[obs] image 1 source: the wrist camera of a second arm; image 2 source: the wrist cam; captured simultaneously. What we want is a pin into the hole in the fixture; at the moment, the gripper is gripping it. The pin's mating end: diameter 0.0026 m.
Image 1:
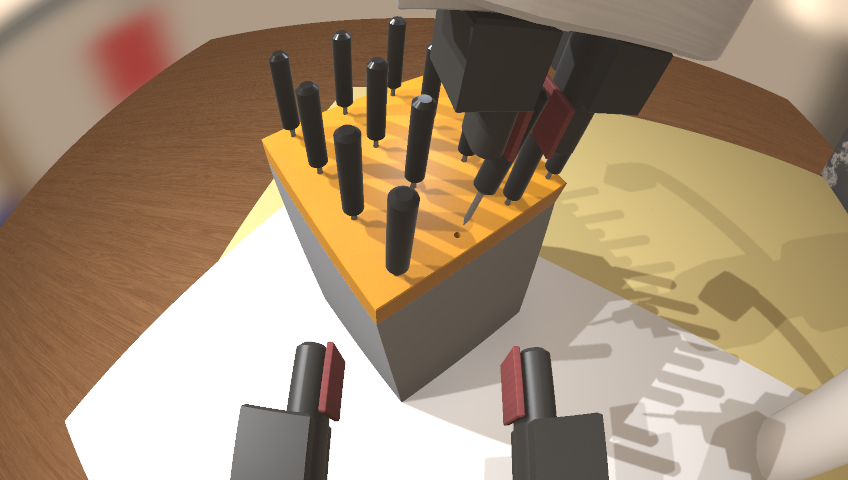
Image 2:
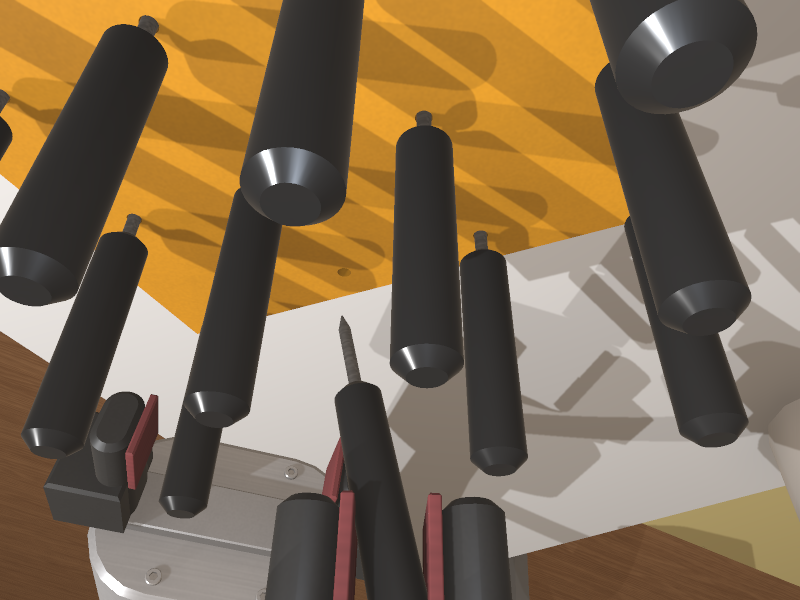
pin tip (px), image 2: [341, 316]
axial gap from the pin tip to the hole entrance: 10.7 mm
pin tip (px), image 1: [463, 224]
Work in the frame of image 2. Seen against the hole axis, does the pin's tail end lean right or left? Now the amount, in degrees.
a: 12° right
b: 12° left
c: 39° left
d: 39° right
a
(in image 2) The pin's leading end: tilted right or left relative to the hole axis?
left
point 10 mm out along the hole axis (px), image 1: [461, 222]
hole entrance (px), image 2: [344, 272]
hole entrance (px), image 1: [457, 235]
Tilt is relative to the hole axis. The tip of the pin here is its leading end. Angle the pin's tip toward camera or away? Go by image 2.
toward
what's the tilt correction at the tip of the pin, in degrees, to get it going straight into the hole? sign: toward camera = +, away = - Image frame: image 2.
+8°
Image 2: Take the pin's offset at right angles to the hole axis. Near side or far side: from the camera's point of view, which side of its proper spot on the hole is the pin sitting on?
Far side
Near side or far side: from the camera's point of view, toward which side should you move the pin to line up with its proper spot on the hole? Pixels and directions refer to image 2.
Near side
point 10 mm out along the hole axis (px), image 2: [341, 308]
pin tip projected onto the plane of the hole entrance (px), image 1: [458, 238]
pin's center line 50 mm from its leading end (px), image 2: [386, 541]
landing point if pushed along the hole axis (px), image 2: [345, 277]
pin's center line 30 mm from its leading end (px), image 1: [494, 168]
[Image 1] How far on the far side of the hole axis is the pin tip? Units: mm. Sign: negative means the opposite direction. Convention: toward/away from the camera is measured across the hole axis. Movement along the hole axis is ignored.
-1.4
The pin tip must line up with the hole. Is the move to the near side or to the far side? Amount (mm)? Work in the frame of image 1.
far side, 1.4 mm
